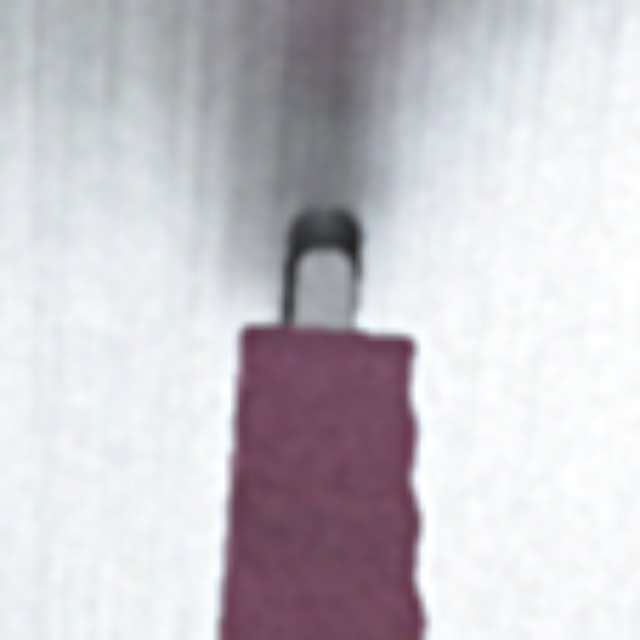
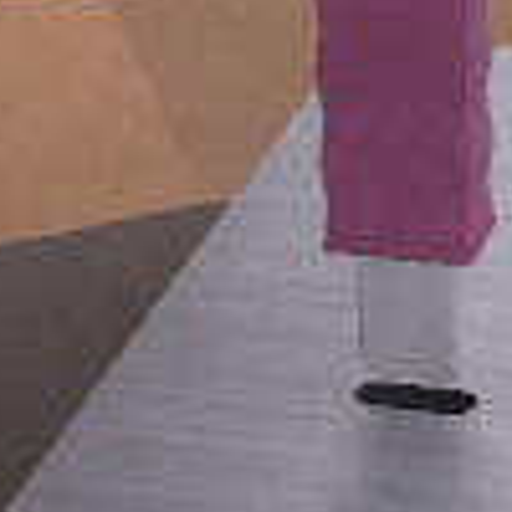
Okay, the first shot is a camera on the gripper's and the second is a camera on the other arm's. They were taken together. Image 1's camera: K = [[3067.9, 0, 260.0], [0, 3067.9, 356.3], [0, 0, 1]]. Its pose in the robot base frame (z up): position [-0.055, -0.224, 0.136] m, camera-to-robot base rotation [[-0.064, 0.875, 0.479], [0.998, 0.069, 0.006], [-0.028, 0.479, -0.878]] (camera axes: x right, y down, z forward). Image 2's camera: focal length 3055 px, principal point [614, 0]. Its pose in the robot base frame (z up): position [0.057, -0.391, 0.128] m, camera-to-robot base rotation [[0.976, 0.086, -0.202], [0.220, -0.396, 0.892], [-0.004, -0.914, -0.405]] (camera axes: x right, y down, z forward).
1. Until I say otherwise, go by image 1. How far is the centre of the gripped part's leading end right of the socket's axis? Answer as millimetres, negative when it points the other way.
0.0
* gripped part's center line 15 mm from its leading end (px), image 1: [317, 502]
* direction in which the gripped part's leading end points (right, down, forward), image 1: [0.03, -0.48, 0.88]
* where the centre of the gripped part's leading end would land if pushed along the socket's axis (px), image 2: [415, 397]
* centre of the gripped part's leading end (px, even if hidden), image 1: [321, 315]
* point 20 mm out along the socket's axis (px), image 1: [314, 548]
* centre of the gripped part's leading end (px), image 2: [414, 373]
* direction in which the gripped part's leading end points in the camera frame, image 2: [0.00, 0.92, 0.40]
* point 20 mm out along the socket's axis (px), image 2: [406, 130]
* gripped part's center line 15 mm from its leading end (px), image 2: [408, 174]
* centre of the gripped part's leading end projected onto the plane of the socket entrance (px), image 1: [321, 294]
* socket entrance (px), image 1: [320, 295]
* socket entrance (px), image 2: [415, 397]
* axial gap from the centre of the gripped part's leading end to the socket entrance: 1.8 mm
